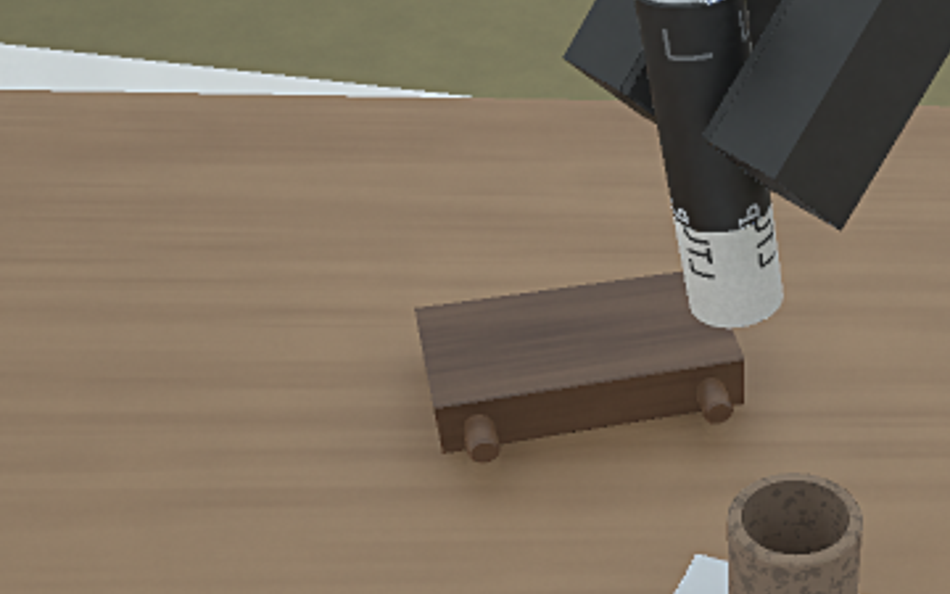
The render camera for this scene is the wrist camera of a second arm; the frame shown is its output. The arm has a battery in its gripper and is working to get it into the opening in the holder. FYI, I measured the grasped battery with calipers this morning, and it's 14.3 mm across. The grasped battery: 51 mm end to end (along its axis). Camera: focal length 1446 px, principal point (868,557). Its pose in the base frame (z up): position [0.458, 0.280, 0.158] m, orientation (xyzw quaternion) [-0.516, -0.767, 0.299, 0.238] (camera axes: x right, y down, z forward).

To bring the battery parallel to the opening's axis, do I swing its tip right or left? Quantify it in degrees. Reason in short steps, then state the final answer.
Tip at (736,301)
30 mm back along its center line: (709,122)
If it were straight, that would be at (735,121)
The difference has a component of 25.8 px left
At about 7.29 px/mm, that's 25.8 / 7.29 = 3.5 mm
Its top leans asin(3.5 / 30) = 7° that way, so its tip points right
So: 7° left
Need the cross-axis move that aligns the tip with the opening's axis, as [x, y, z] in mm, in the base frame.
[15.4, 16.8, 0.0]
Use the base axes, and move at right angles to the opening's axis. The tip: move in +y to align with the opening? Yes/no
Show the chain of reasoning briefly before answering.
Move right ≈ 9.3 mm, along [-0.40, 0.92, 0.00]
Move away from the camera ≈ -20.8 mm, along [-0.92, -0.40, 0.00]
y: 9.3 × 0.92 + -20.8 × -0.4 = 16.9 mm
So: yes
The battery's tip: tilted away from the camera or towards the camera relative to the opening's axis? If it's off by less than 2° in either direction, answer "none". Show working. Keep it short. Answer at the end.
If it were straight, the battery would be seen about 55° from end-on
It's seen about 55° from end-on
Its top leans 55 - 55 = 0°
So: none
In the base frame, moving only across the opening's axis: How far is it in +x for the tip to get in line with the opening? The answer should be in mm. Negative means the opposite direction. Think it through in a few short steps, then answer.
Move right ≈ 9.3 mm, along [-0.40, 0.92, 0.00]
Move away from the camera ≈ -20.8 mm, along [-0.92, -0.40, 0.00]
x: 9.3 × -0.4 + -20.8 × -0.92 = 15.4 mm
So: +15.4
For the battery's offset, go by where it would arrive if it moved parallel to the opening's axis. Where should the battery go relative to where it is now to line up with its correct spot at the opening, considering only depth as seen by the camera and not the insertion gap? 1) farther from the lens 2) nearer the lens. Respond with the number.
2
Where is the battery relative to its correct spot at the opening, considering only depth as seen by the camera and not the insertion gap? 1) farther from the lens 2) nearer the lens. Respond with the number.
1
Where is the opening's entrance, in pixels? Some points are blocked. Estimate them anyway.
(795,516)
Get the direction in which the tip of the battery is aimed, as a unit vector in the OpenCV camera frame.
[0.06, 0.70, 0.72]
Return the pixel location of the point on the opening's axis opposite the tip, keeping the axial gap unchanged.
(799,387)
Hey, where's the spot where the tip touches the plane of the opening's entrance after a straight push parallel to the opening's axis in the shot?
(738,429)
